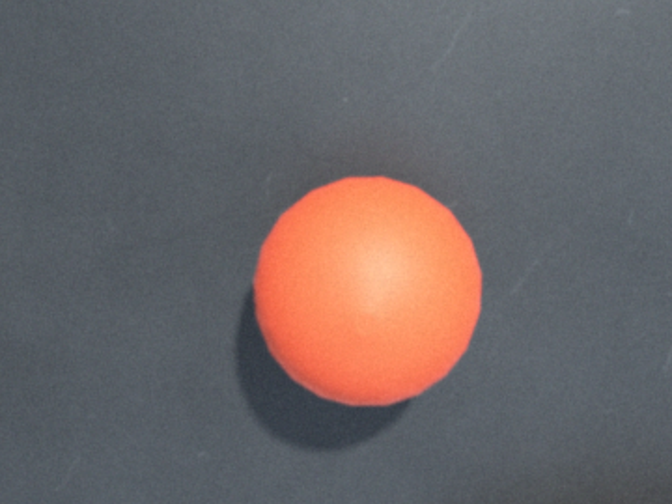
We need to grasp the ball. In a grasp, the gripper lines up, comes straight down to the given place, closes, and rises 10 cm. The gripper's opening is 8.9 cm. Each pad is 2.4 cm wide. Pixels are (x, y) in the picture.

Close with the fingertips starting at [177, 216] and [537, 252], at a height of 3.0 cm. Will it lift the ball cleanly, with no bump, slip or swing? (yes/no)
yes
